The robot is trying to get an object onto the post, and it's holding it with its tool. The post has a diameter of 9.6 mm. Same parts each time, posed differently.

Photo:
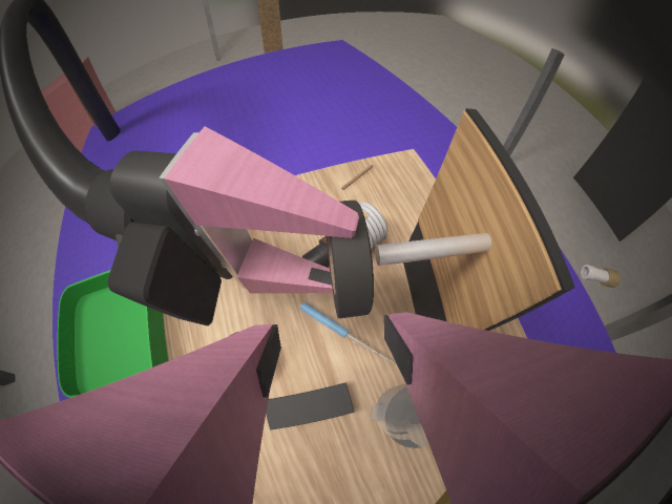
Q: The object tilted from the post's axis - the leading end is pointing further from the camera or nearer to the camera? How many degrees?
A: 0°
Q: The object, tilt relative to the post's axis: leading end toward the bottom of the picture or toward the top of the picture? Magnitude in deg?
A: 0°
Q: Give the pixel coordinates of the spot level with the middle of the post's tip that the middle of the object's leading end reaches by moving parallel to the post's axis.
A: [377, 255]

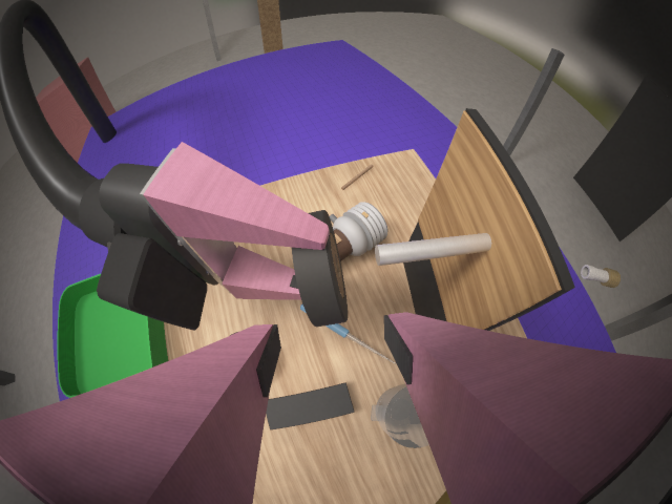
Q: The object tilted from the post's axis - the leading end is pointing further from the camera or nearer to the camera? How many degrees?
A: Nearer, 9°
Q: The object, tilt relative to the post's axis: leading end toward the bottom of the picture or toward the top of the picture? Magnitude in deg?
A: Up, 4°
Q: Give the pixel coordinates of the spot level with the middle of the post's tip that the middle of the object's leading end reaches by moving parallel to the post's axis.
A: [377, 260]

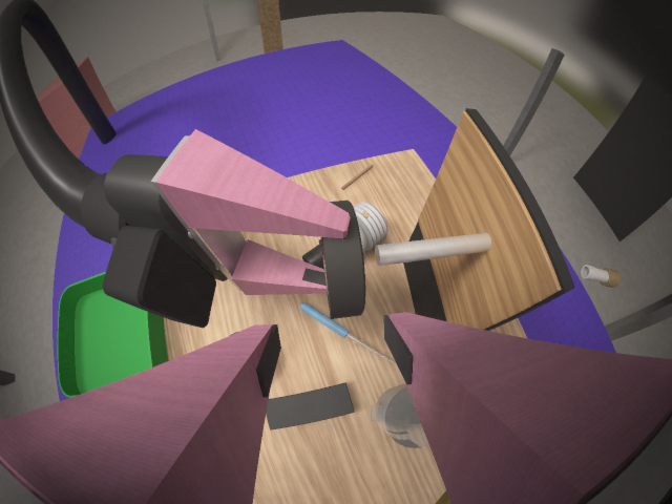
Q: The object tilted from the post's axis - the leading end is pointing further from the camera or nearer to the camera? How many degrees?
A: 0°
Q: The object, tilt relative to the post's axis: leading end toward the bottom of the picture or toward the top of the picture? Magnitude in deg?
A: 0°
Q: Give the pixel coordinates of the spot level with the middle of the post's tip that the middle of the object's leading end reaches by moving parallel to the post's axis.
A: [377, 255]

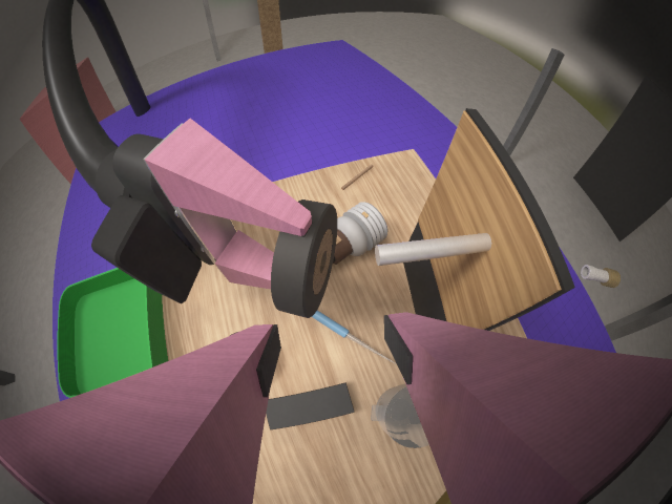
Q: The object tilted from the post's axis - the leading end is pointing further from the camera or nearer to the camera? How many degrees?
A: Nearer, 13°
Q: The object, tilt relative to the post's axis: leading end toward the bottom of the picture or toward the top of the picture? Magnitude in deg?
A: Down, 18°
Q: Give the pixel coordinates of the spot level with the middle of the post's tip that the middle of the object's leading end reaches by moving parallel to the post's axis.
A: [377, 255]

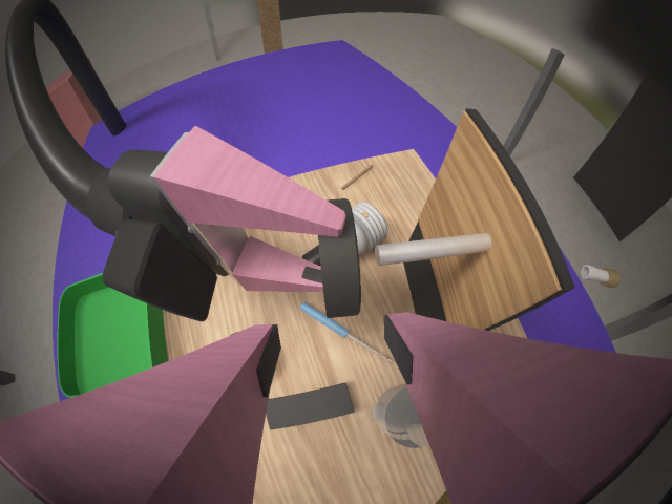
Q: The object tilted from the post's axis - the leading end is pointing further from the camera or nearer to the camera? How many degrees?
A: Nearer, 2°
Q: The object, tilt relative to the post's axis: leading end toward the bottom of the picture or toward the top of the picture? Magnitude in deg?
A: Down, 1°
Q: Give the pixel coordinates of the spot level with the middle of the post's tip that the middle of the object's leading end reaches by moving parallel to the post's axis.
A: [377, 253]

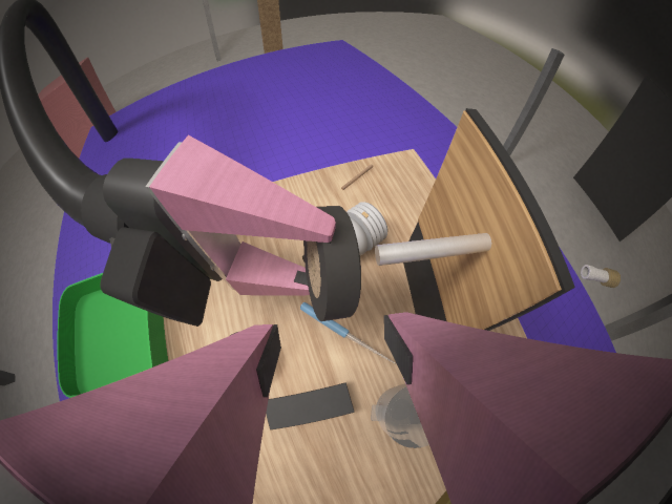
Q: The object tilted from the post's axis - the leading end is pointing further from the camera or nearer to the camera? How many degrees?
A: Further, 11°
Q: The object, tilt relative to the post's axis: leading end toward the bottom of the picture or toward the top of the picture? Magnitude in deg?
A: Down, 1°
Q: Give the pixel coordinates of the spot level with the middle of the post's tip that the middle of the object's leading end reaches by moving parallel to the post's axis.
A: [375, 257]
